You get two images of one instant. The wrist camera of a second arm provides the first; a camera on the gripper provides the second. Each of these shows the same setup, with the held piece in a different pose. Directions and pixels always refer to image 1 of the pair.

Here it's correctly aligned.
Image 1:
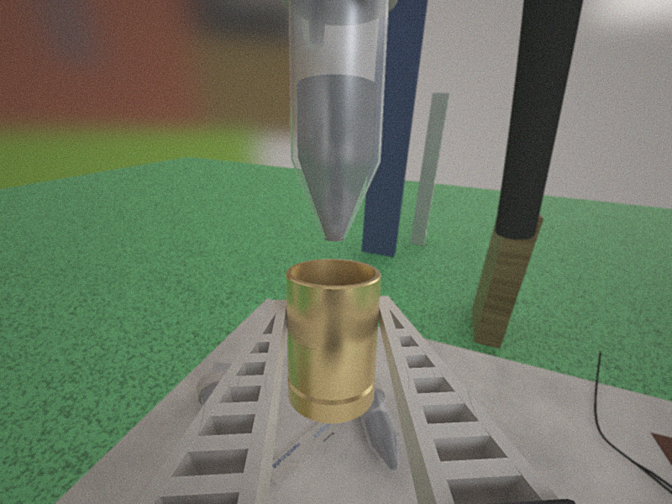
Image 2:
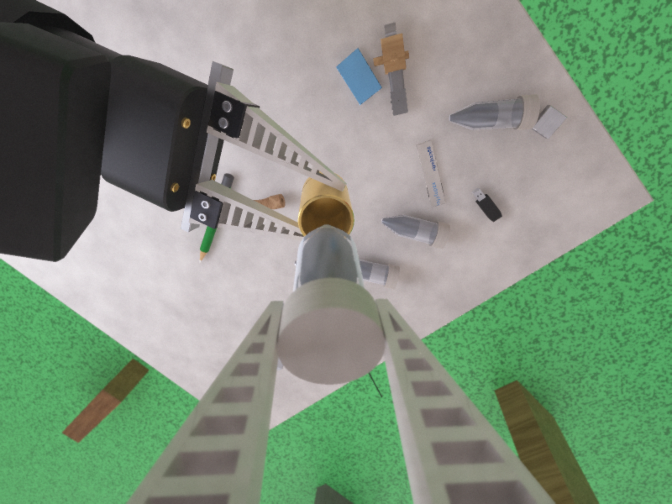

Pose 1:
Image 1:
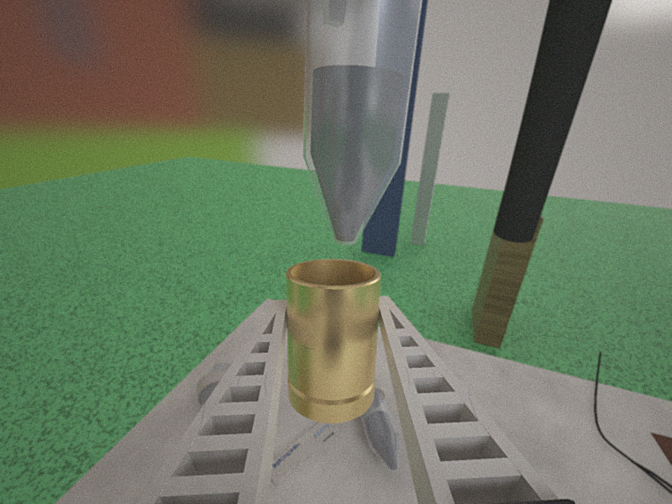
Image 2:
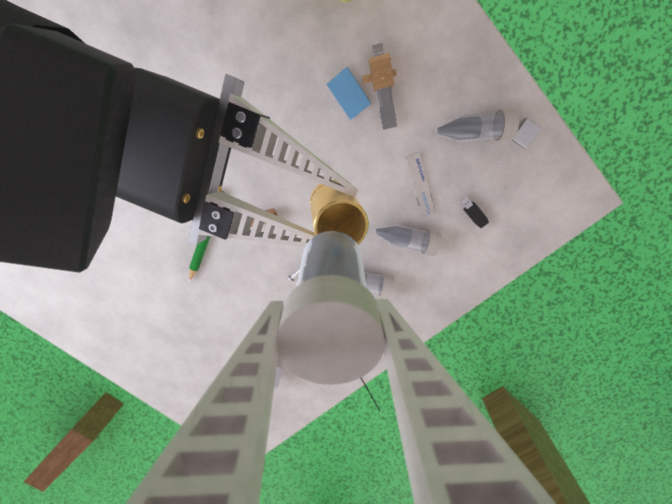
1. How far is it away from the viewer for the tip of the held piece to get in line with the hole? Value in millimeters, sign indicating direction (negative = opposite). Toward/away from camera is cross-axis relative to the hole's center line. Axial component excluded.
5.1

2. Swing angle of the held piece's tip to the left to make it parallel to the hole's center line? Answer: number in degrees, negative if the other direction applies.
-3
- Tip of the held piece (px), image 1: (344, 241)
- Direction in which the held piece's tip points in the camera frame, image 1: [-0.06, 0.93, 0.35]

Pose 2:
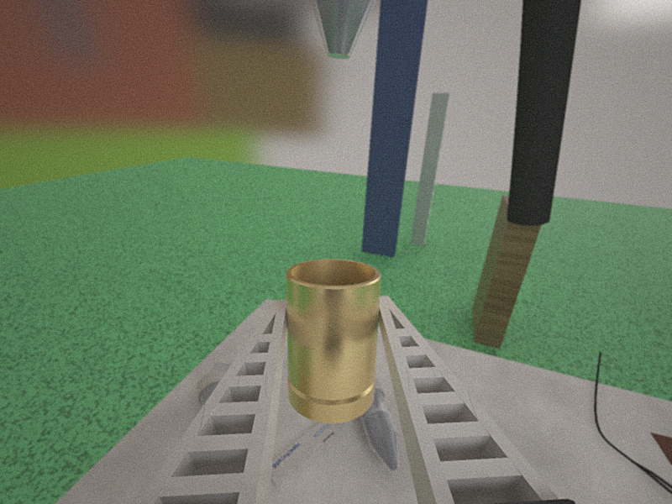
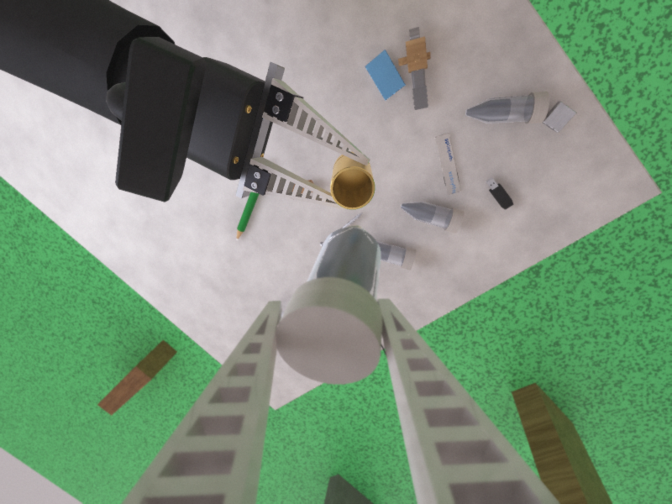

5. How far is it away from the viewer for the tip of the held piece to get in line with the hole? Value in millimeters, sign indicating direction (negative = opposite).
-1.9

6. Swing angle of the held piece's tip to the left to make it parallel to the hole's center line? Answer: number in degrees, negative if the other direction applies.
-3
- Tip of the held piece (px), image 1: (338, 56)
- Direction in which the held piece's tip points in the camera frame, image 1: [-0.08, 0.93, 0.36]

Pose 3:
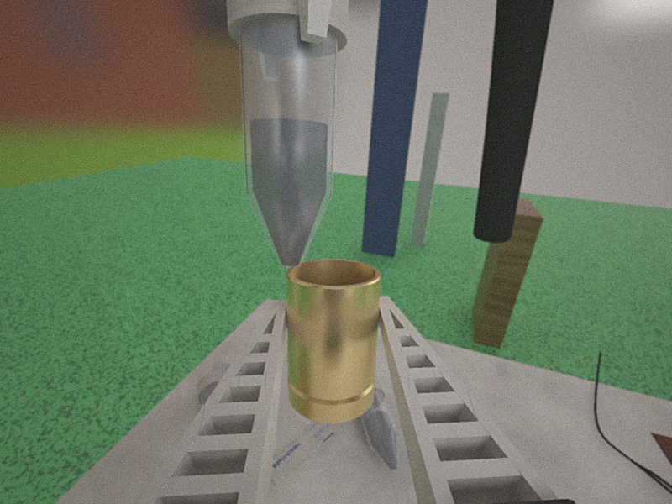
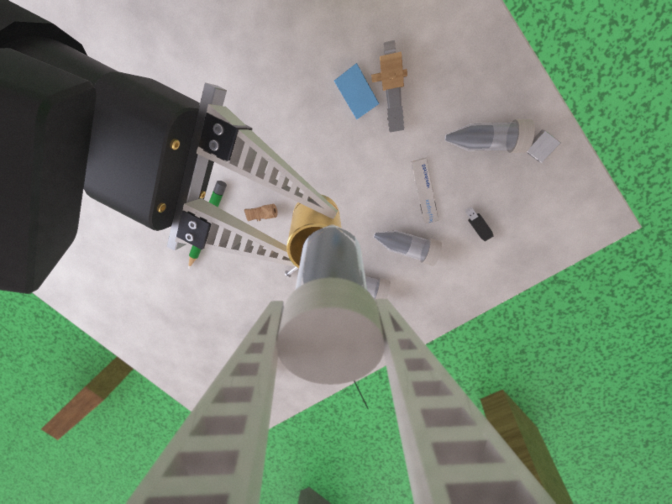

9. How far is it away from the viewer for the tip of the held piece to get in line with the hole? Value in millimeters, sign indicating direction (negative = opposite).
-3.5

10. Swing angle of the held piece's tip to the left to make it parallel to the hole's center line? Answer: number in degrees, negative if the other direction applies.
-1
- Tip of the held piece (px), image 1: (290, 265)
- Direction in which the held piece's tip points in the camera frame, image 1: [-0.04, 0.96, 0.28]

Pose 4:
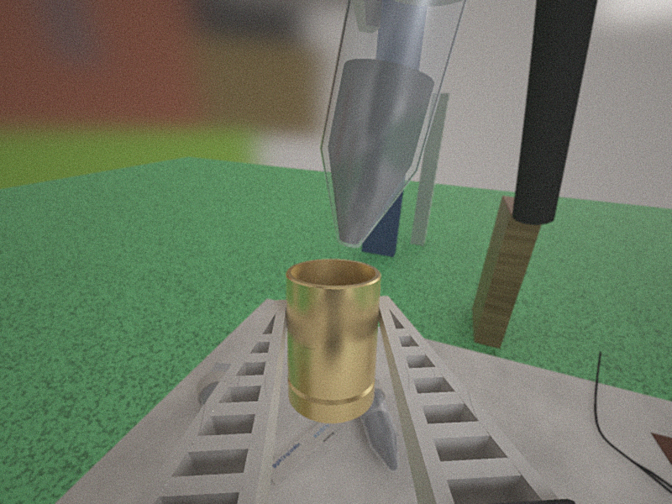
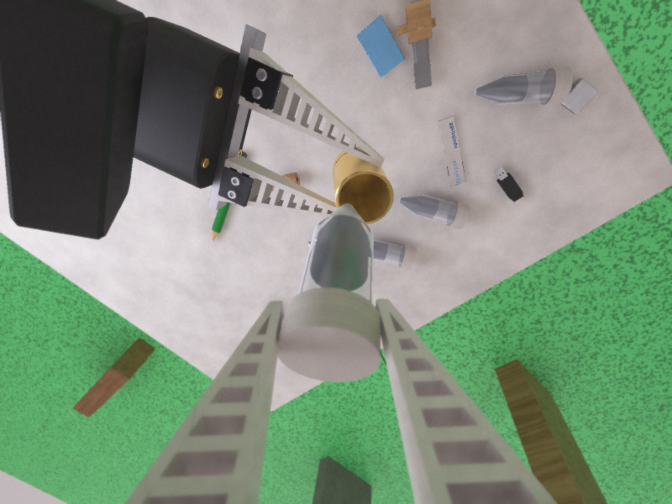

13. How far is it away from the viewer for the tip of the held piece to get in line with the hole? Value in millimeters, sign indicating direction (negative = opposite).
8.5

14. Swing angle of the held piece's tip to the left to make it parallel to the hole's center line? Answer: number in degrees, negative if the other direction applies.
-11
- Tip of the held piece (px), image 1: (348, 243)
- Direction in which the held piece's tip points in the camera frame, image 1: [-0.21, 0.93, 0.30]
